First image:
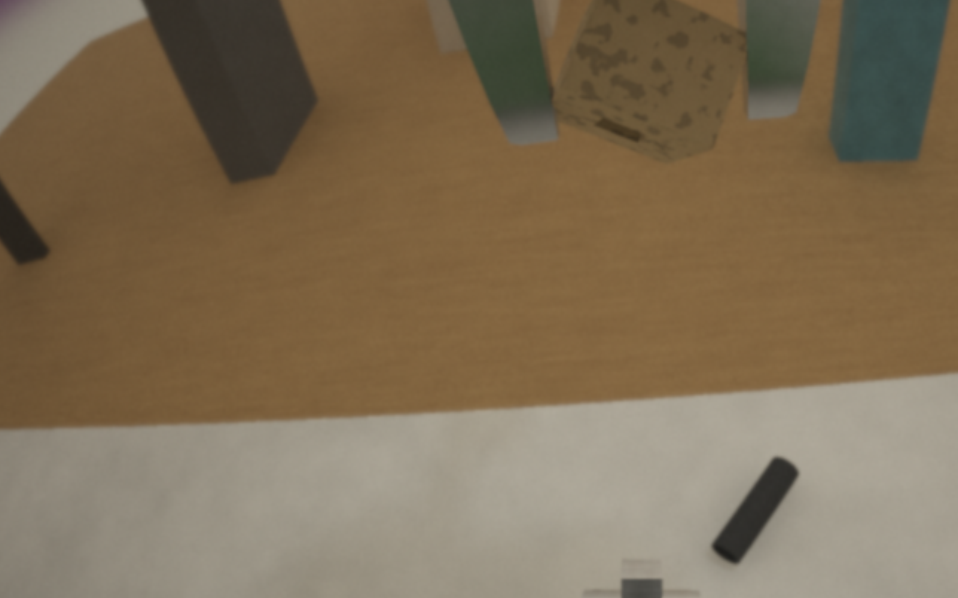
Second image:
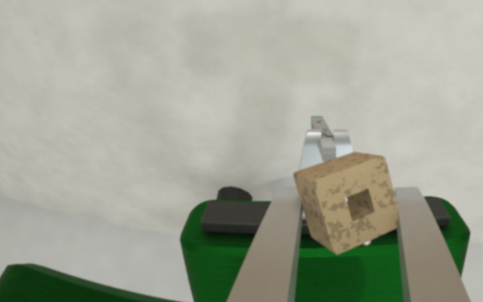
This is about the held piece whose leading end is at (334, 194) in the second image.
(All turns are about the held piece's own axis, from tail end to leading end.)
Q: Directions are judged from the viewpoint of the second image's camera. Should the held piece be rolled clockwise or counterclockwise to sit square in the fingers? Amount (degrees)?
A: Clockwise, 16.2 degrees

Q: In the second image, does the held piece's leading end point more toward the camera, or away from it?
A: Away
